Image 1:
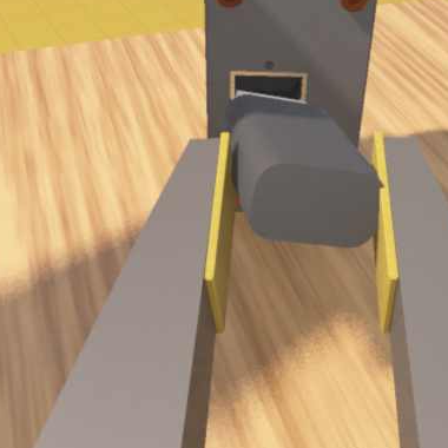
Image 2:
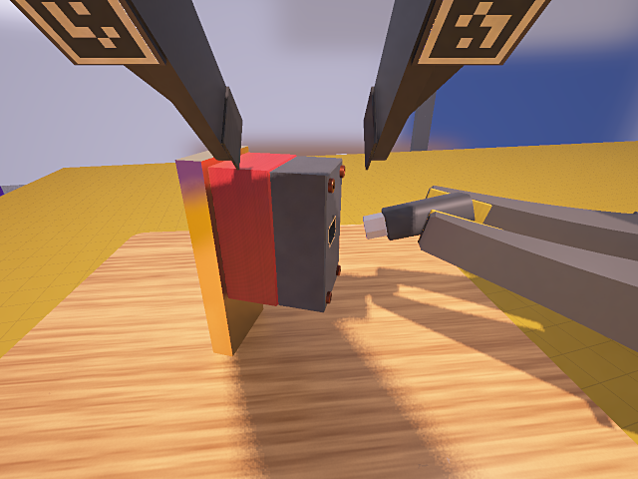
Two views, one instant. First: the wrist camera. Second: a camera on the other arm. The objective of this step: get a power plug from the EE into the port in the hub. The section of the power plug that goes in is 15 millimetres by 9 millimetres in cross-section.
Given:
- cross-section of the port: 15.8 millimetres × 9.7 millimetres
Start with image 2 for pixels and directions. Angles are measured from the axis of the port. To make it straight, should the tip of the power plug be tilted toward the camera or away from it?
The tip should be tilted 2° away from the camera.
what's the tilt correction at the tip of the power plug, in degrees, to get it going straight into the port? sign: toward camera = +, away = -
-2°
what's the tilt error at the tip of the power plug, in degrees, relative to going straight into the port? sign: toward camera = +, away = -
+2°
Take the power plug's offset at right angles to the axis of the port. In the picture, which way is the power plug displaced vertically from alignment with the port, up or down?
Up
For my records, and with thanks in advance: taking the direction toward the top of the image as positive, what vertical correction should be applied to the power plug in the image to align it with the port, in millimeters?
-3.4 mm
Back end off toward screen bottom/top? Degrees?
Toward screen top, 18°
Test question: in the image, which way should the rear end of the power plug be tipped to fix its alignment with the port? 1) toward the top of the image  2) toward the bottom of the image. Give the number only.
2
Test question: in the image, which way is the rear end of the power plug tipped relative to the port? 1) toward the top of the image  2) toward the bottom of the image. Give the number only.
1
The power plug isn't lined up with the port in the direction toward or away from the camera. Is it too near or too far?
Too near
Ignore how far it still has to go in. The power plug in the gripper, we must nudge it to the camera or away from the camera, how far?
Away from the camera, 2.2 mm.
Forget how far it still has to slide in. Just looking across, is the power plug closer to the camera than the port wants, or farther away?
closer
